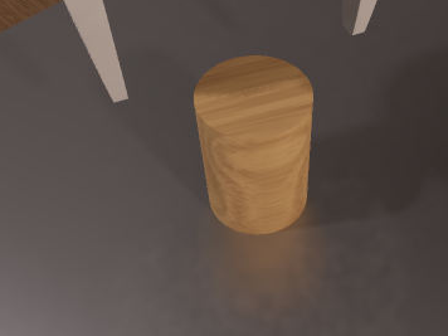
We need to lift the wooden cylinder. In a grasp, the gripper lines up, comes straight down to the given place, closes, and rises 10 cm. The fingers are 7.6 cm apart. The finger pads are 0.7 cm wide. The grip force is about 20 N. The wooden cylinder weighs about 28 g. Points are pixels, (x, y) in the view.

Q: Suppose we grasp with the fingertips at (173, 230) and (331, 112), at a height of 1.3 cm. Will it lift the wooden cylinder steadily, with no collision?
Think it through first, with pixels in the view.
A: Way in: clear.
The fingers overlap it by 3.4 cm from their tips.
Width at the pads: 3.5 cm
Once gripped, the pads press on it head-on.
Weight: about 28 g
Center of mass: (256, 149), 0.1 cm horizontally from the middle of where it's gripped
The pads can hold that.
Answer: Yes.
